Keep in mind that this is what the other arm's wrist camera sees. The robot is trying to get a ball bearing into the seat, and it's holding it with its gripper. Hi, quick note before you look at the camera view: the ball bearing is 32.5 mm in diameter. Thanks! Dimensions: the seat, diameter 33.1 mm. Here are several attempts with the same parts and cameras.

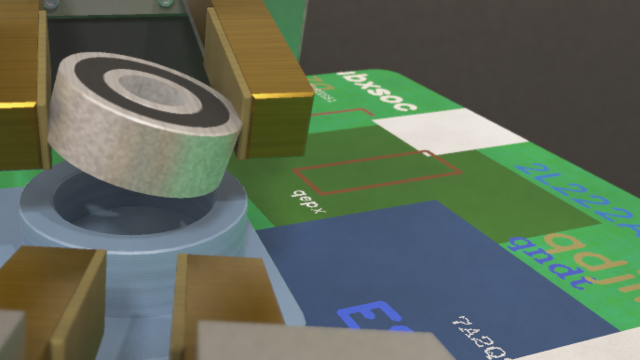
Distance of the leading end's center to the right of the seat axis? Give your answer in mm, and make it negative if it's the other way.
0

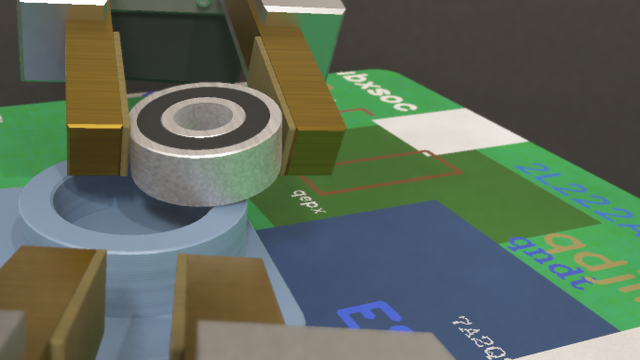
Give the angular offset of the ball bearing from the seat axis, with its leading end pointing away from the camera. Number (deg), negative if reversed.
+7
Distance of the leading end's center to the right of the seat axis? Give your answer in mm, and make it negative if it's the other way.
+15

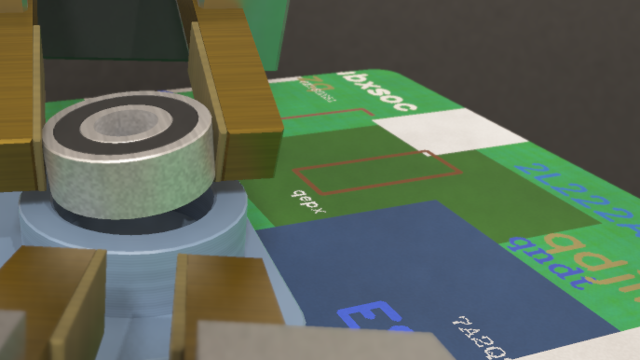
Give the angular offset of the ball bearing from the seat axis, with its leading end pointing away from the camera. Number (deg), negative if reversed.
+2
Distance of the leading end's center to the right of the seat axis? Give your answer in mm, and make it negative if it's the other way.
0

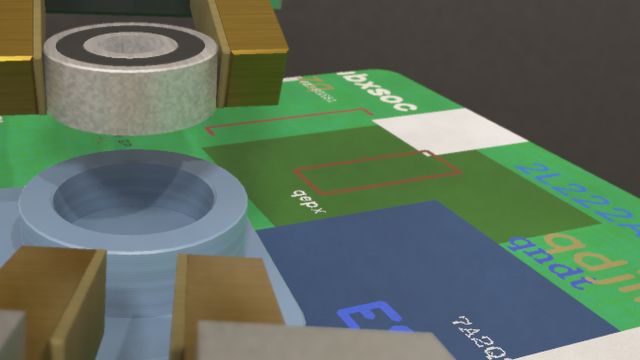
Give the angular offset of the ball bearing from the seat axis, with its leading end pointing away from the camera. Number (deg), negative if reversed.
0
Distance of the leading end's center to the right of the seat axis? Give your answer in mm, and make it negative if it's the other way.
0

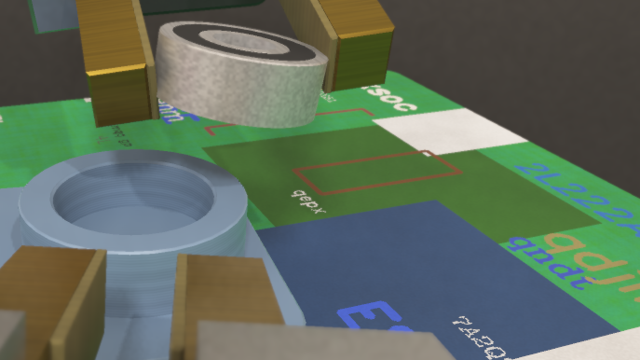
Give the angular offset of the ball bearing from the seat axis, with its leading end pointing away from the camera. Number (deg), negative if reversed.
-4
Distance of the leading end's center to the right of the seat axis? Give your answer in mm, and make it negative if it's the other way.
+20

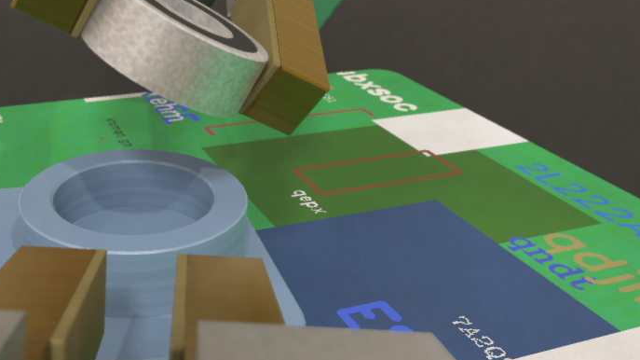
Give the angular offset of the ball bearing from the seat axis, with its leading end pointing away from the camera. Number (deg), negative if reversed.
-1
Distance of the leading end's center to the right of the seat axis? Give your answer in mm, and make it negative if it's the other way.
+6

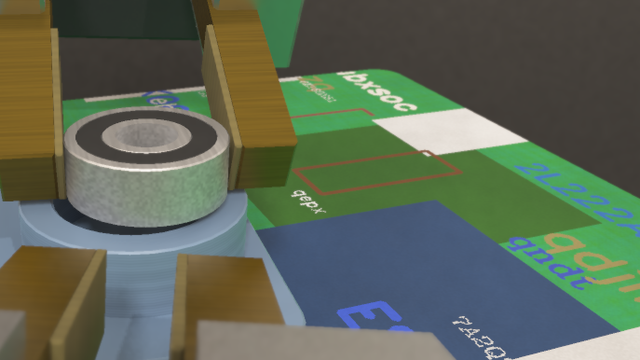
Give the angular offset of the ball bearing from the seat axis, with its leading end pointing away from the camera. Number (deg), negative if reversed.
0
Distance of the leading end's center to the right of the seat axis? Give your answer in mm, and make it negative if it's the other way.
+3

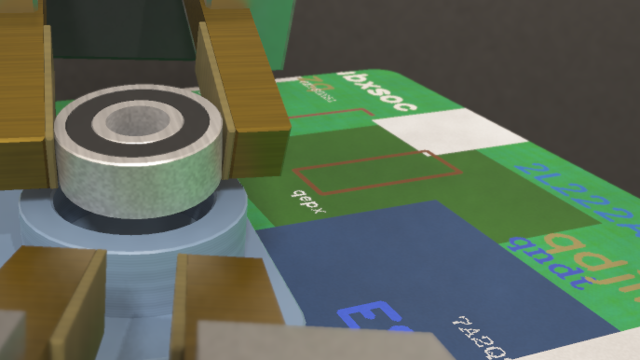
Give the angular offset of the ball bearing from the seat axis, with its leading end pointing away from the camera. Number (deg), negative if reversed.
+7
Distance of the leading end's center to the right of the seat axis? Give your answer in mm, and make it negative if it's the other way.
+1
